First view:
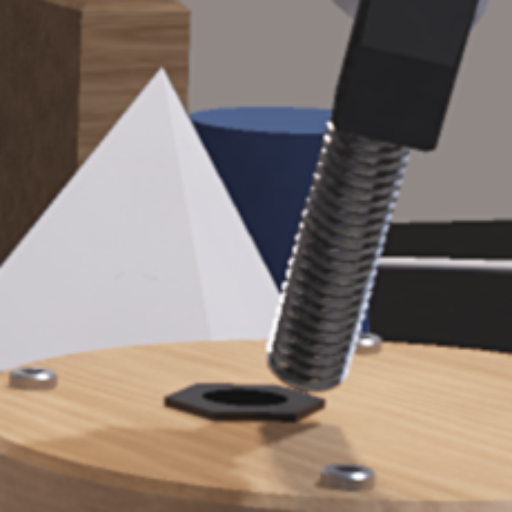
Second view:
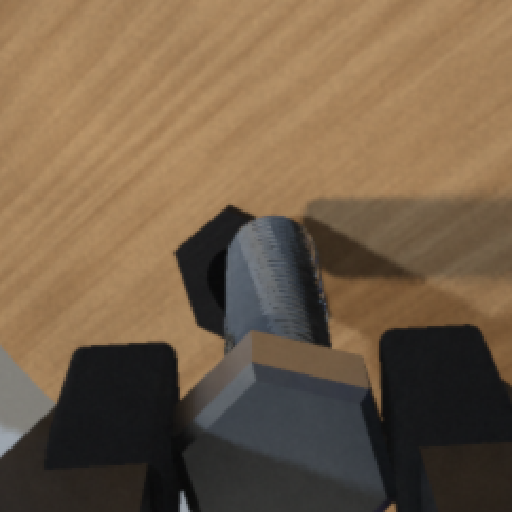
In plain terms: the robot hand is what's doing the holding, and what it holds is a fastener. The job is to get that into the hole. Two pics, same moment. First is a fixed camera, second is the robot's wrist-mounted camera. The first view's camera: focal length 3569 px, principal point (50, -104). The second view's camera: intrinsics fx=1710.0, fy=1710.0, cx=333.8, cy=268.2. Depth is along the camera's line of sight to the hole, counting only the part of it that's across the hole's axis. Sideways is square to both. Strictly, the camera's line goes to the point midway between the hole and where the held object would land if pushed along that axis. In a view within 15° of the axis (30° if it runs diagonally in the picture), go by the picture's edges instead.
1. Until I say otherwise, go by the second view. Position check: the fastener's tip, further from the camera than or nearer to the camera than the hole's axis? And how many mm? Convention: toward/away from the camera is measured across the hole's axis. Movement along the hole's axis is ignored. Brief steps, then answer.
The second view: leading end at (273, 257), hole at (247, 286)
The first view: leading end at (305, 367), hole at (245, 397)
Let g be the gap along the axis, d the offset away from the second view's camera, and s the offset to the right in the second view
s ≈ -0.2 mm
In the second view it looks -4.2 mm out along the axis: 0.64 g + 0.77 d = -4.2
In the first view it looks 3.7 mm out along the axis: 0.98 g + 0.14 d - 0.14 s = 3.7
Solving: g = 5.1 mm, d = -9.7 mm
So: 9.7 mm nearer
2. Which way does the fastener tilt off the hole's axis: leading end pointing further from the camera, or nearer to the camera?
further
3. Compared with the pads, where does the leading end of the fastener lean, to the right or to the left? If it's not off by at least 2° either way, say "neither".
neither
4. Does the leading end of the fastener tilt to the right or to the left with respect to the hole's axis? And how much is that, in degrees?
11° left
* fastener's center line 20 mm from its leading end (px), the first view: (342, 234)
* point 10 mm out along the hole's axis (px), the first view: (247, 314)
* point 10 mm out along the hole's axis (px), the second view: (207, 328)
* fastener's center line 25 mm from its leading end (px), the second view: (277, 328)
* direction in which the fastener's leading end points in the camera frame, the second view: [-0.05, -0.27, 0.96]
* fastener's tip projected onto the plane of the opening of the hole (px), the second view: (293, 236)
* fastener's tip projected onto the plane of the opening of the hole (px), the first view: (303, 411)
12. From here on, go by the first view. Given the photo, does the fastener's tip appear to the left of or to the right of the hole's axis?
right
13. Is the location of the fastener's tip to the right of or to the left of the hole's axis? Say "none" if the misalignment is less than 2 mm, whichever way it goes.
right
